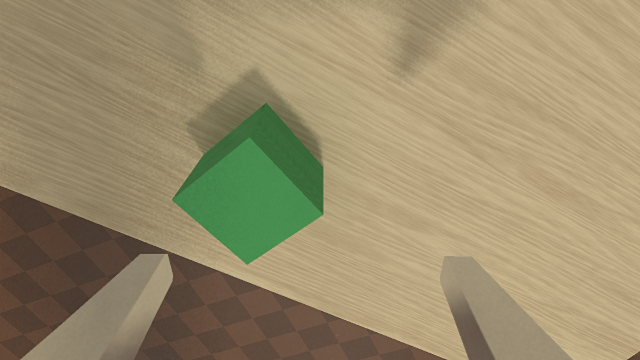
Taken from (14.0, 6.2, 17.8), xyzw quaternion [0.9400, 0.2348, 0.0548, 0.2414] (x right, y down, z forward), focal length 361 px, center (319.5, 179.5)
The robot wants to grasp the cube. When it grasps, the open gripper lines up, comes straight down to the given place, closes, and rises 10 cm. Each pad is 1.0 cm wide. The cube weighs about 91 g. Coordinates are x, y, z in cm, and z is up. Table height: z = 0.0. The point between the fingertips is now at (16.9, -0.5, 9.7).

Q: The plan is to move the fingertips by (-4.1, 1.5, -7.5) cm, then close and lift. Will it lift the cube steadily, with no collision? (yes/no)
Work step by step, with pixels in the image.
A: Open fingertips: (152, 88) and (336, 88)
Their height above the table: 2.3 cm
Way in: clear.
Between the pads: nothing. They close 0.8 cm to the side of it.
Answer: no

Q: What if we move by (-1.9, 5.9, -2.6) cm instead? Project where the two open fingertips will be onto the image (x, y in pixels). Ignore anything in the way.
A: (200, 32) and (491, 32)

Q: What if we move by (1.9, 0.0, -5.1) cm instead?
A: (258, 200) and (444, 201)

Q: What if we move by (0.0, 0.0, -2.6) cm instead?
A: (198, 215) and (421, 216)

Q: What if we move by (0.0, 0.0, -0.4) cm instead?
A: (175, 255) and (437, 256)

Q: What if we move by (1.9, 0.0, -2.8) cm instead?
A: (246, 232) and (461, 233)

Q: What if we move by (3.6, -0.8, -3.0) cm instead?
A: (280, 259) and (481, 260)
